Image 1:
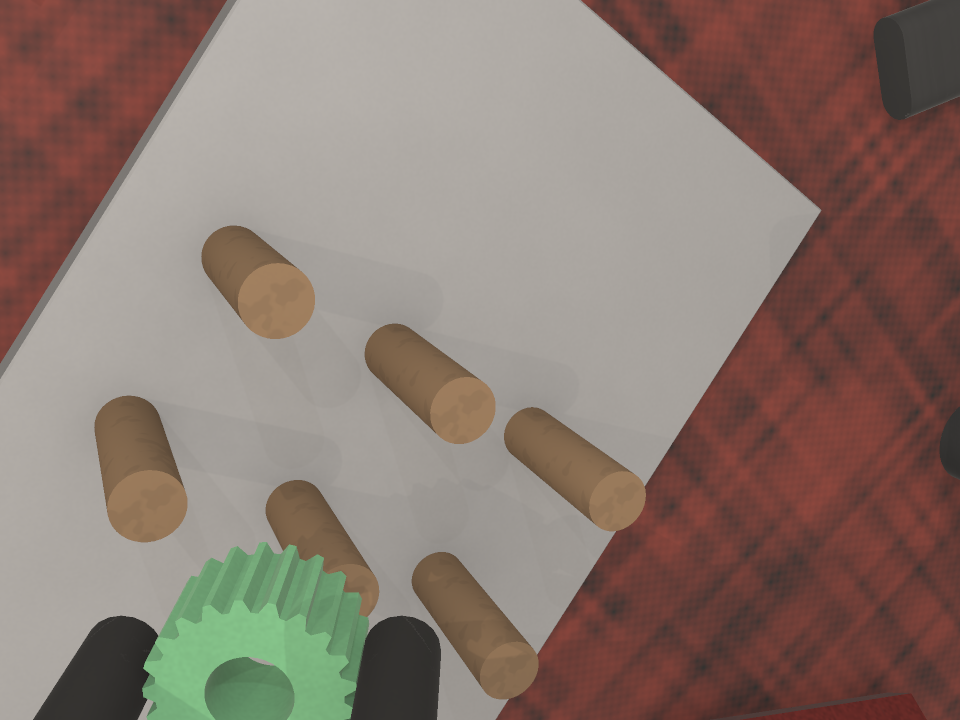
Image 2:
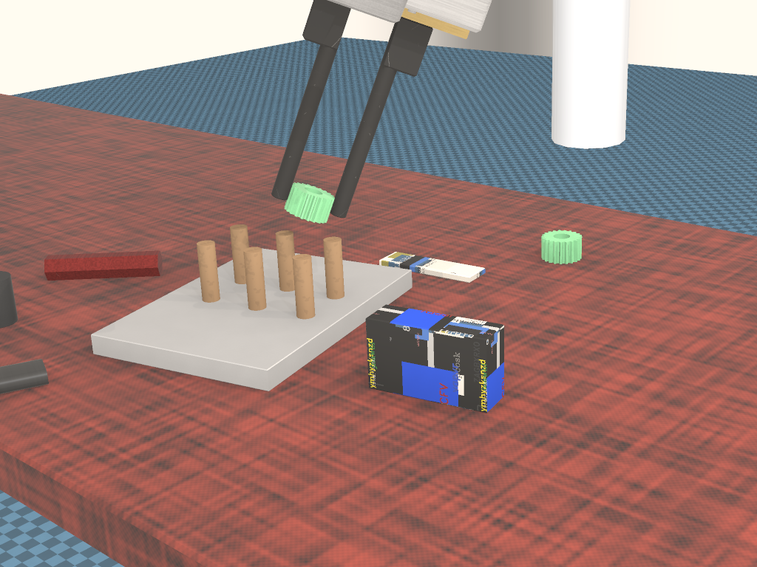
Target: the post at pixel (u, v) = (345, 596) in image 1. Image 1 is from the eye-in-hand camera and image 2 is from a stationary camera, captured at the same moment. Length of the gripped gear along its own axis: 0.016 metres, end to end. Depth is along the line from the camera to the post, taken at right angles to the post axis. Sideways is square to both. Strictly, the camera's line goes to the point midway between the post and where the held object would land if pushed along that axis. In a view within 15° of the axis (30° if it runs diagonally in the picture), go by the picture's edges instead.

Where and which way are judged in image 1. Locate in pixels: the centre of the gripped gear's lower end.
(272, 630)

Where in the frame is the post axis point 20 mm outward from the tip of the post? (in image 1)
(383, 661)

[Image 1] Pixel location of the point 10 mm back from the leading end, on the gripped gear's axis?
(258, 671)

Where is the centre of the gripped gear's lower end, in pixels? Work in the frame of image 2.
(305, 214)

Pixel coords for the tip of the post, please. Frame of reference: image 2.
(284, 233)

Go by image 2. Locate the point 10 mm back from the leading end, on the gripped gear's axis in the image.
(310, 199)

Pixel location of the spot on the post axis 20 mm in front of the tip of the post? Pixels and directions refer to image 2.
(282, 201)

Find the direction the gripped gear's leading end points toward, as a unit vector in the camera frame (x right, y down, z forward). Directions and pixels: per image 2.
[-0.33, 0.91, 0.27]

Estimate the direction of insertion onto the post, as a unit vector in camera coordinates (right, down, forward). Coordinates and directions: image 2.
[0.04, 0.94, 0.35]

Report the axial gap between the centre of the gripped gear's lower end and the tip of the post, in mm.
12

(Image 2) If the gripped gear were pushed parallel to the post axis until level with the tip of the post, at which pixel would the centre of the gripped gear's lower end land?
(306, 233)

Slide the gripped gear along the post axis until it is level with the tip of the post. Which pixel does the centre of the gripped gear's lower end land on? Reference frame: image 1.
(256, 592)

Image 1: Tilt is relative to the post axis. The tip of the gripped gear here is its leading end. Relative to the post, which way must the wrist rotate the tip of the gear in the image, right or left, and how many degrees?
Left, 21 degrees

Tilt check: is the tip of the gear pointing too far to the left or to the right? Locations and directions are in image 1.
right

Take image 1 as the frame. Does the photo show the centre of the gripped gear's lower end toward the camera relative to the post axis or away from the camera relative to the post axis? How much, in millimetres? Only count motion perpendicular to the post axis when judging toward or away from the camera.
8 mm toward

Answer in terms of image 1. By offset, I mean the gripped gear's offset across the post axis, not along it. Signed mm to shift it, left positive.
-12 mm
